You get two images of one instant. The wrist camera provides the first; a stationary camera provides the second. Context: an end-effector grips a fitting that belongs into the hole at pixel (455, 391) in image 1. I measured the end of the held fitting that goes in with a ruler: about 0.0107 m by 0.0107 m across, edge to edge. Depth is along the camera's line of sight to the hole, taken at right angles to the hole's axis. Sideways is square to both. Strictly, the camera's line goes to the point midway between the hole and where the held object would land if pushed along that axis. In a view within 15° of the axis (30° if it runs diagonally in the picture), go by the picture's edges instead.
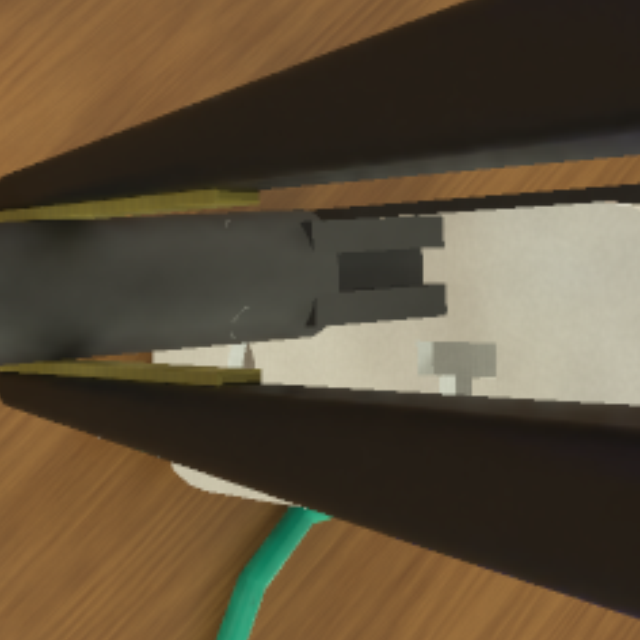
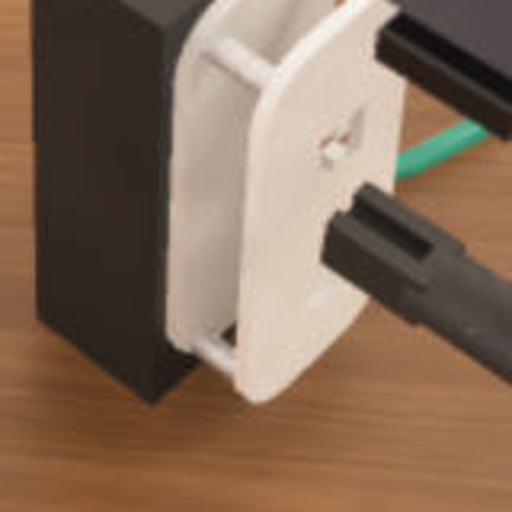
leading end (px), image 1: [410, 266]
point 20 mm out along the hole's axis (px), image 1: [327, 400]
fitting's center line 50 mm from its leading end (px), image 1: [10, 293]
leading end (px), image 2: [342, 220]
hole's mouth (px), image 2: [341, 145]
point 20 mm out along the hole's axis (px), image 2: [444, 212]
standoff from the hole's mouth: 1.12 cm
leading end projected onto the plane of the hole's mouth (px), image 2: [285, 181]
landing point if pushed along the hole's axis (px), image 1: [480, 265]

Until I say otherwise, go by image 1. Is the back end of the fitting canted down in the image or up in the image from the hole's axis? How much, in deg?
down, 2°

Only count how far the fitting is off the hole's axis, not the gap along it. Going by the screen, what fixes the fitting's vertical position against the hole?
Bring it lower

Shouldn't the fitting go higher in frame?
No

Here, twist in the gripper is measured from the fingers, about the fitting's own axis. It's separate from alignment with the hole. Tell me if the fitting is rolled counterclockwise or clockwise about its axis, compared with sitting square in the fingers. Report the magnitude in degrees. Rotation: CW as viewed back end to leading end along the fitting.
0°

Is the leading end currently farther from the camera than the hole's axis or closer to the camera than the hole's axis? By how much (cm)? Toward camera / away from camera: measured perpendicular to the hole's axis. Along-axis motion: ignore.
closer, 0.44 cm

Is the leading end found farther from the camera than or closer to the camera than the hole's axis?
closer

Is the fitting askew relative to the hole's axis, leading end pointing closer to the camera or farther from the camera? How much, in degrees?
closer, 3°

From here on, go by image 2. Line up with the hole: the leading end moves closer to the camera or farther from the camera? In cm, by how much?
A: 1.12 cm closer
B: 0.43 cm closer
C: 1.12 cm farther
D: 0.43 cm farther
C
